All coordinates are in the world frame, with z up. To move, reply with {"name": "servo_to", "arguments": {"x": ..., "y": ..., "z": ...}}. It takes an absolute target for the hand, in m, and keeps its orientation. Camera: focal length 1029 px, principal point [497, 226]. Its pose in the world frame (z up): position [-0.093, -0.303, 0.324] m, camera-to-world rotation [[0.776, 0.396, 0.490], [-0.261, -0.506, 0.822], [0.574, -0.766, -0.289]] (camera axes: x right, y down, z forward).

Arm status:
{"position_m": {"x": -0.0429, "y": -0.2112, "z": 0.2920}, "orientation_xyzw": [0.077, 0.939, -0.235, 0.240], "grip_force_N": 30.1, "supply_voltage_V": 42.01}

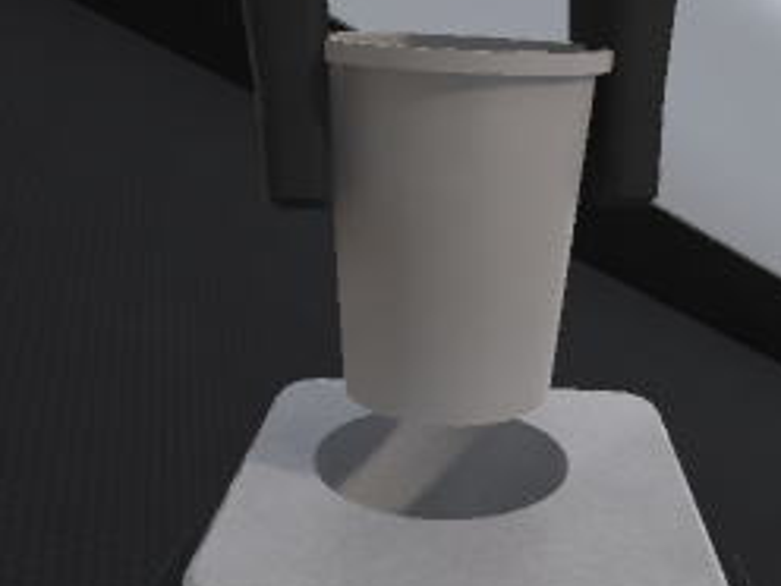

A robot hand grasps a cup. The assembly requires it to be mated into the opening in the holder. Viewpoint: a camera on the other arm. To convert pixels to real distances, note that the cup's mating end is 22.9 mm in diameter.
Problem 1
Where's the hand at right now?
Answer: {"x": -0.0429, "y": -0.2112, "z": 0.2920}

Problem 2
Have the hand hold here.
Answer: {"name": "servo_to", "arguments": {"x": -0.0429, "y": -0.2112, "z": 0.2920}}

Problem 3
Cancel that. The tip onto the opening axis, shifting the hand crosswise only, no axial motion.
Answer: {"name": "servo_to", "arguments": {"x": -0.0427, "y": -0.2101, "z": 0.2917}}
